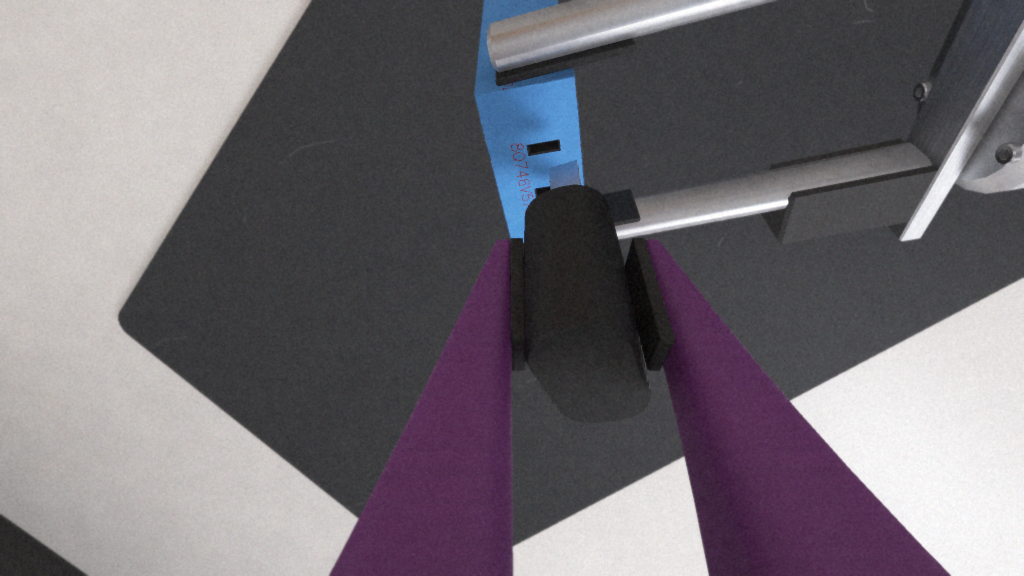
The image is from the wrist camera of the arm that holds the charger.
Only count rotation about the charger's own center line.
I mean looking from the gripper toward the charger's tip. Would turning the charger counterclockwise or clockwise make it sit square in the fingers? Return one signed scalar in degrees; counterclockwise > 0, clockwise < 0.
-21
